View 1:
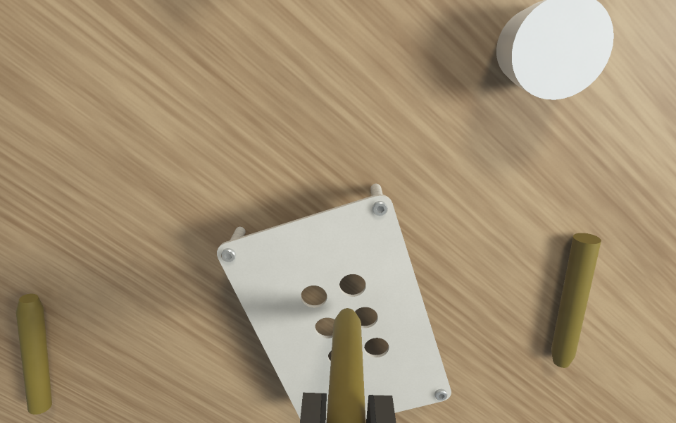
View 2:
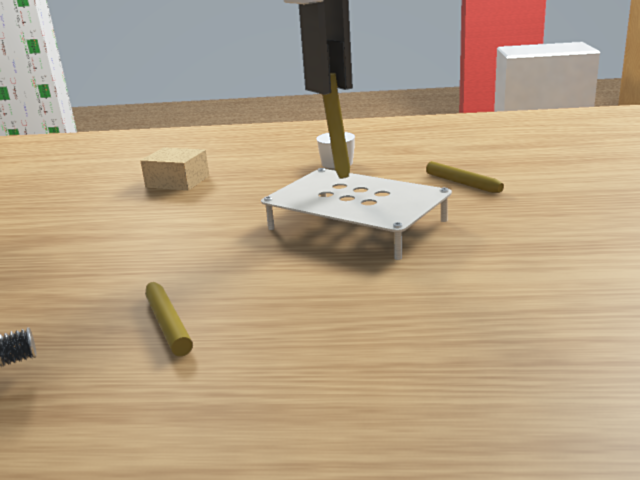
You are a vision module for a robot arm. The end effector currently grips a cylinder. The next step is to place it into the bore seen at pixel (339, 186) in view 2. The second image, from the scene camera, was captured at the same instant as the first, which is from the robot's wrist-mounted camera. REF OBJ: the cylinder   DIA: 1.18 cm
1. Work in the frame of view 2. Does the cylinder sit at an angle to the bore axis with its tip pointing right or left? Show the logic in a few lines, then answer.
Tip at (344, 177)
50 mm back along its center line: (333, 110)
If it were straight, that would be at (340, 111)
The difference has a component of 7.3 px left
At about 1.39 px/mm, that's 7.3 / 1.39 = 5.3 mm
Its rear end leans asin(5.3 / 50) = 6° that way, so its tip points right
Answer: Right

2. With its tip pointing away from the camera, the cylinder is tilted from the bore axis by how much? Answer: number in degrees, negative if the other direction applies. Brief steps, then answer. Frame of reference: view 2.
If it were straight, the cylinder would be seen about 70° from end-on
It's seen about 76° from end-on
Its rear end leans 76 - 70 = 6° away from the camera, so its tip points towards the camera
Answer: -6

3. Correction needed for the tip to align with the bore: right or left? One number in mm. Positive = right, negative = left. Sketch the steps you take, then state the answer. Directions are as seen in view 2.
Tip at (344, 177), bore at (339, 186)
Gap along the axis ≈ 10.1 mm
Pushed straight in, it lands at (344, 190)
Its miss has a component of 4.9 px right
Scale that way ≈ 1.32 px/mm
Offset = 4.9 / 1.32 = 3.7 mm
Answer: -3.7

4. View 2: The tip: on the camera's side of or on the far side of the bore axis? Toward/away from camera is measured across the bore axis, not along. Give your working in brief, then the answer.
View 2: tip at (344, 177), bore at (339, 186)
View 1: tip at (347, 316), bore at (352, 285)
Let g be the gap along the axis, d the offset away from view 2's camera, and s the offset to the right in view 2
s ≈ 3.7 mm
In view 2 it looks 6.3 mm out along the axis: 0.94 g + 0.35 d = 6.3
In view 1 it looks 13.3 mm out along the axis: 0.54 g - 0.64 d + 0.54 s = 13.3
Solving: g = 10.1 mm, d = -9.1 mm
Answer: Camera's side
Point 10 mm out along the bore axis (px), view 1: (353, 298)
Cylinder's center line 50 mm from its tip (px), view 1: (346, 391)
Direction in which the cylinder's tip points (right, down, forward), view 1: [0.03, -0.25, 0.97]
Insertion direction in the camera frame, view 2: [0.07, 0.91, 0.42]
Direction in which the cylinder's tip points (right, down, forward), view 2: [0.17, 0.93, 0.31]
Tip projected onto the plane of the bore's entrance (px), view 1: (347, 303)
